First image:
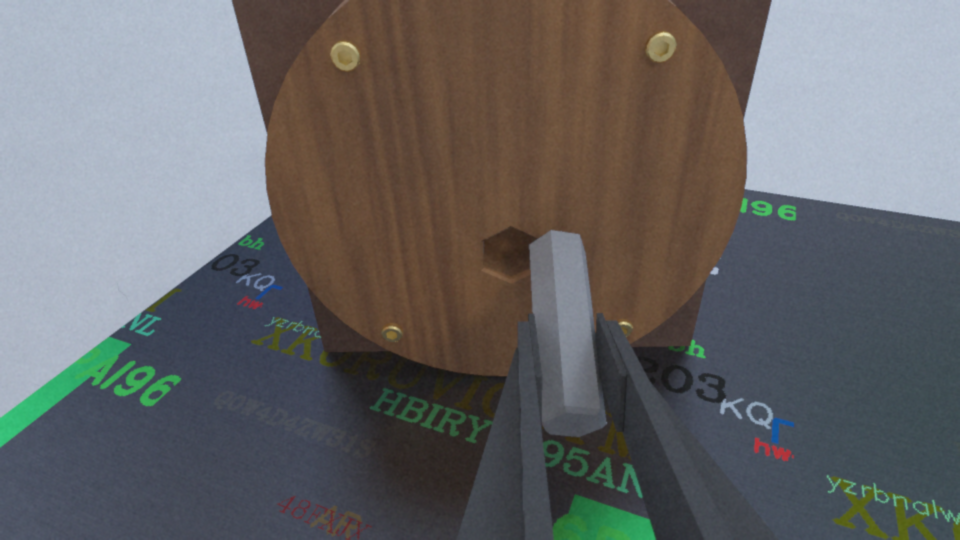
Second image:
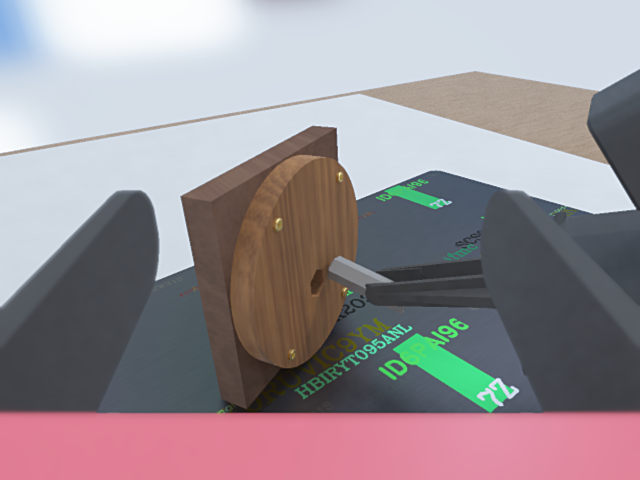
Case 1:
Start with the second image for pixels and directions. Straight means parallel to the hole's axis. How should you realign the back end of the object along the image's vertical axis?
Tilt it up
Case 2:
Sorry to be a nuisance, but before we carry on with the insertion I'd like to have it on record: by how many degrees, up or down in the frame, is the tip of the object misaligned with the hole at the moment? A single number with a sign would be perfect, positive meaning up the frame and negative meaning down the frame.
+13°
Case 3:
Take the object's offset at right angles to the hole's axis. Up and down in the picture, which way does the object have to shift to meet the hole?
Down
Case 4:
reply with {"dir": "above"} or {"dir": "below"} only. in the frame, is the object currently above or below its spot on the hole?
{"dir": "above"}
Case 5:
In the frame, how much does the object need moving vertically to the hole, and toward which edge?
11.6 mm, toward the bottom edge
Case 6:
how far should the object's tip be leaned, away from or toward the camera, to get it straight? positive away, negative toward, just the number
+9°
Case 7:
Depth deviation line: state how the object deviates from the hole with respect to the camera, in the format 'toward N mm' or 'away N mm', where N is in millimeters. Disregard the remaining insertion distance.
away 6.7 mm
